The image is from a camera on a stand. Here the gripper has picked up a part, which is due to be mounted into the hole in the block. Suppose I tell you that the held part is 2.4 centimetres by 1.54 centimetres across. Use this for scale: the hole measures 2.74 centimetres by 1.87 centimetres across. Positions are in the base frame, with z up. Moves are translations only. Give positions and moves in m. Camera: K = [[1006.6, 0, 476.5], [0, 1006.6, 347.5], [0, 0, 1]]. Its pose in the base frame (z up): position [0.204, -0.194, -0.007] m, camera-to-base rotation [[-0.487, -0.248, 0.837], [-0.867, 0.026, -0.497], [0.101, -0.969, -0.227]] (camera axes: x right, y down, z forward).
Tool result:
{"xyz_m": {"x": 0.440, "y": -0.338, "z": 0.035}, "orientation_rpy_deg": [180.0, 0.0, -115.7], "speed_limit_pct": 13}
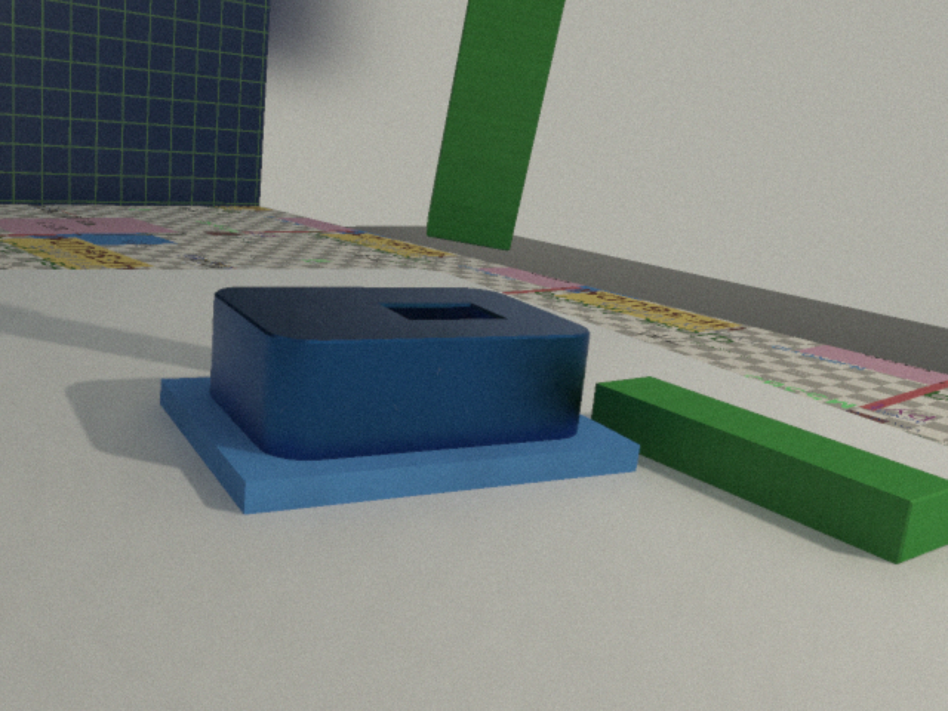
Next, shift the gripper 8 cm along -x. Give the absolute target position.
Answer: {"x": 0.360, "y": -0.338, "z": 0.035}

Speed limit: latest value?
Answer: 13%
